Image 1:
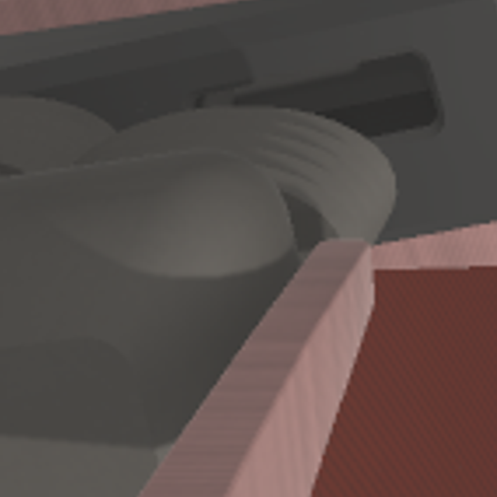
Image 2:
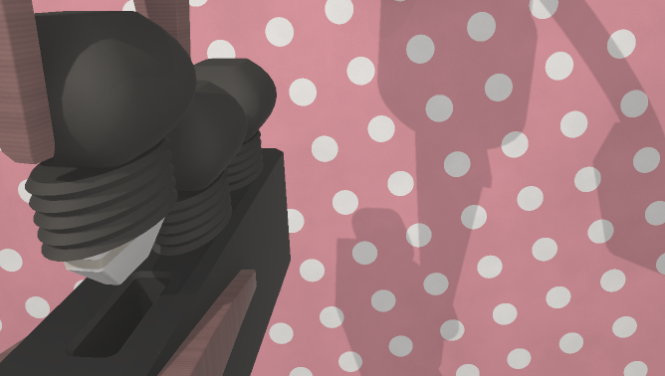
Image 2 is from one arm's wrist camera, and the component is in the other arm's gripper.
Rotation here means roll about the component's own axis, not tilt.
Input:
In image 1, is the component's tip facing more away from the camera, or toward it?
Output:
away

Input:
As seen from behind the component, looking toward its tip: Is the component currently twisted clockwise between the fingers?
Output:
no
